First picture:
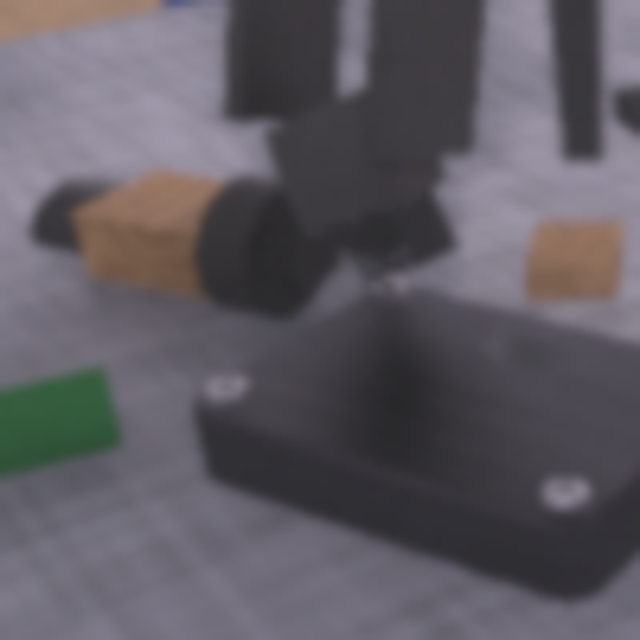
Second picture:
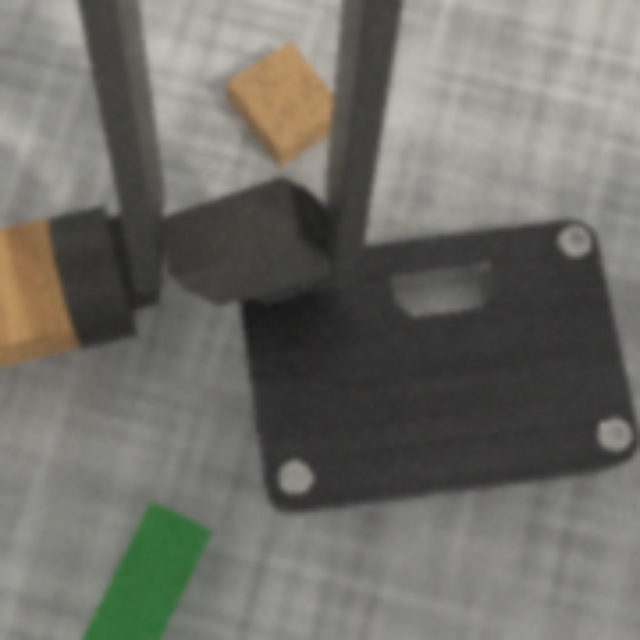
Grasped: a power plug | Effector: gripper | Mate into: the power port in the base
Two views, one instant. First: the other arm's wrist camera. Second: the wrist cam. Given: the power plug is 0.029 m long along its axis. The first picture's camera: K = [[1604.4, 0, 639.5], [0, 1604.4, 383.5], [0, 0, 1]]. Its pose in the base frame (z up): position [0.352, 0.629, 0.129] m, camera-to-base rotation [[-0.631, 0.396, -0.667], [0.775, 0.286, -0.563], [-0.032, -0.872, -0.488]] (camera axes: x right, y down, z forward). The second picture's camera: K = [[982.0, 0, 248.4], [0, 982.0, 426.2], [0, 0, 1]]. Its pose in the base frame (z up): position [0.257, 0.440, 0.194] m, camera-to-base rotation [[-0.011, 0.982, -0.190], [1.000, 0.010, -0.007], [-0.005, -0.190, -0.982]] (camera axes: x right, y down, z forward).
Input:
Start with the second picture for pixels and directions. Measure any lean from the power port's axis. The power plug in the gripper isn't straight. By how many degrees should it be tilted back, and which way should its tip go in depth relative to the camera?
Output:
12°, tip toward the camera
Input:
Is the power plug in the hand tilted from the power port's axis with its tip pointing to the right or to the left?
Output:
right
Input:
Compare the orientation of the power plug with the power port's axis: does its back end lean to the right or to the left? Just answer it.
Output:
left
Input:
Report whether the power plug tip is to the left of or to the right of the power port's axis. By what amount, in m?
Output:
0.027 m left
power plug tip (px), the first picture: [405, 268]
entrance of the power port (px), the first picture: [537, 354]
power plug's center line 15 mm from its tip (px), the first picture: [365, 183]
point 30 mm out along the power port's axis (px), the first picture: [524, 172]
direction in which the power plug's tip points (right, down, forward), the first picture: [0.39, 0.89, 0.24]
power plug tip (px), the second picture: [295, 275]
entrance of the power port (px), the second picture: [444, 290]
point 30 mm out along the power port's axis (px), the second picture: [479, 230]
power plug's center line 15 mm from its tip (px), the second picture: [262, 252]
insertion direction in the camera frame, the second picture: [0.00, 0.19, 0.98]
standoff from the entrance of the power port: 0.007 m
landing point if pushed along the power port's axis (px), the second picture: [294, 286]
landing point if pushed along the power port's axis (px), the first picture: [410, 305]
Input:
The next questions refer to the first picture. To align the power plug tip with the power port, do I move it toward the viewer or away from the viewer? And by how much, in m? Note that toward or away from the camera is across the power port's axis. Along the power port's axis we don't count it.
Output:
0.021 m toward
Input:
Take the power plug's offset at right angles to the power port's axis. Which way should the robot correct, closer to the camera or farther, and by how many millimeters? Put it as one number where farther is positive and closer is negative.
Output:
-21 mm
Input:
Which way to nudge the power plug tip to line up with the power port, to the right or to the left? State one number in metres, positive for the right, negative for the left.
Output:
0.019
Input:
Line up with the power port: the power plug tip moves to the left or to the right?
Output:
right
